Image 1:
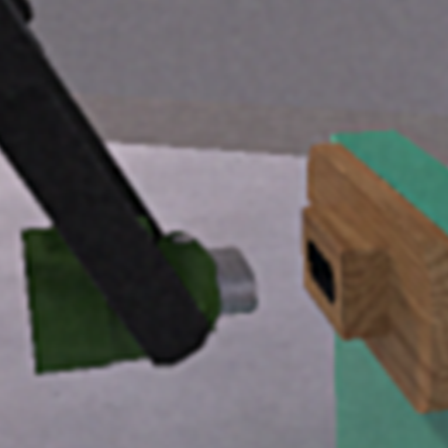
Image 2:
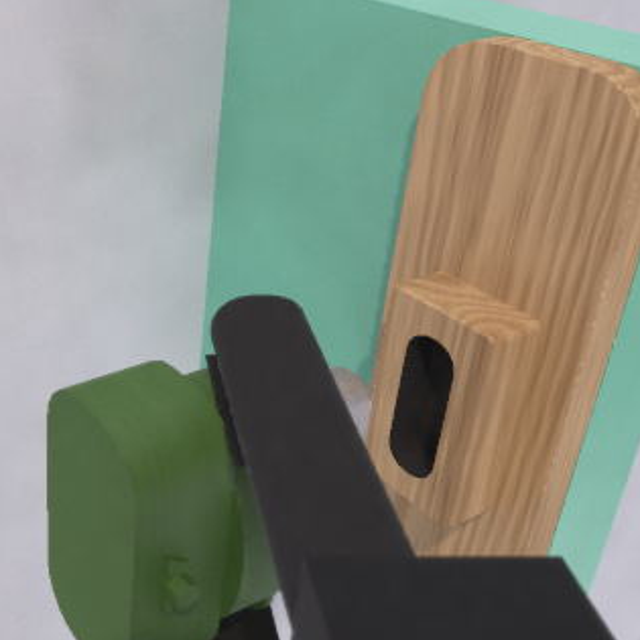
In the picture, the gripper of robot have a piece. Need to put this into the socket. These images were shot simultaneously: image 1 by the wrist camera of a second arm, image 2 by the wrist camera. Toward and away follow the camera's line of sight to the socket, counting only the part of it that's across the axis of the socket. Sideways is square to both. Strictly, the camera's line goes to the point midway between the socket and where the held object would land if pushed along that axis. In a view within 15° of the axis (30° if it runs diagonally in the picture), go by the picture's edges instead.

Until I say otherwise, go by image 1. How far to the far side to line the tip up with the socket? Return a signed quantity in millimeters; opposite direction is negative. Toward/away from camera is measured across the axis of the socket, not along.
0

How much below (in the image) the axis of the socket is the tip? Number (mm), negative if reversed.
0

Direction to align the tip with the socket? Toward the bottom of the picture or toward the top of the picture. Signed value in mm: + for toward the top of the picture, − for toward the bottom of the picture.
0

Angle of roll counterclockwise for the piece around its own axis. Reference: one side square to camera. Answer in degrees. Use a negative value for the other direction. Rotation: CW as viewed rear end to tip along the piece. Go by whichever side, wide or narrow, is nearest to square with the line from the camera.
-19

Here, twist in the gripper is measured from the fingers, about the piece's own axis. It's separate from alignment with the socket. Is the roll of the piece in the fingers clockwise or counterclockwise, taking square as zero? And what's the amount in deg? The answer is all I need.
0 degrees

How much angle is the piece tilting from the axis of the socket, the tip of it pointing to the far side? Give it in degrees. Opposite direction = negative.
0

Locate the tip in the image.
(246, 278)

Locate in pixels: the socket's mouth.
(320, 271)

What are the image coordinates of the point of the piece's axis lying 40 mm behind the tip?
(55, 296)

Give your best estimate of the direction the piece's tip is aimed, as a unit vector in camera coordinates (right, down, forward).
[0.96, -0.10, 0.26]

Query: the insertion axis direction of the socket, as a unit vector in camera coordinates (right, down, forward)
[0.96, -0.10, 0.26]

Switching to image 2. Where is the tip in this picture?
(343, 438)

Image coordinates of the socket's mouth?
(419, 408)

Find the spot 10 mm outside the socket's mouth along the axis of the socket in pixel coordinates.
(374, 426)

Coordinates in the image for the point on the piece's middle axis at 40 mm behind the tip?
(121, 526)

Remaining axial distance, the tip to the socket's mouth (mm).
16 mm

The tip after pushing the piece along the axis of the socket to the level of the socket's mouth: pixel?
(419, 408)

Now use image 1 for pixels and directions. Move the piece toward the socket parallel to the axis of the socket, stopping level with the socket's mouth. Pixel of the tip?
(320, 271)
